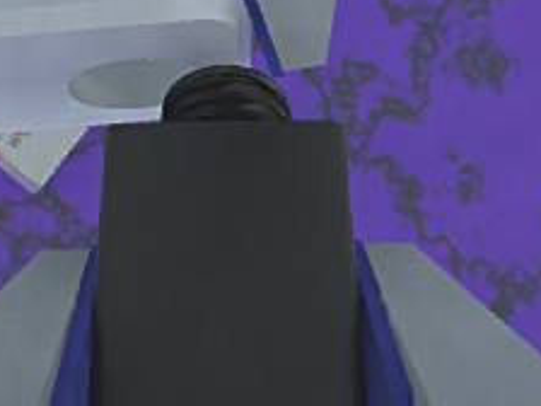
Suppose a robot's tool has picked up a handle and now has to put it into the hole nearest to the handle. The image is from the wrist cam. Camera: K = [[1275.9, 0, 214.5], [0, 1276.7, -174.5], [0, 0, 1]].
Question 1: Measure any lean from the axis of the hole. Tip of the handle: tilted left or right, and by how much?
Right by 5°

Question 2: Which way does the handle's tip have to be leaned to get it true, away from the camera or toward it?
Toward

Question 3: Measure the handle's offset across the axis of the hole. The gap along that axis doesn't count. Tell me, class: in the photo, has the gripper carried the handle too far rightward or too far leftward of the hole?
It has carried it too far rightward.

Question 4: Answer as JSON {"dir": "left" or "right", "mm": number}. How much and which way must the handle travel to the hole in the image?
{"dir": "left", "mm": 10.7}
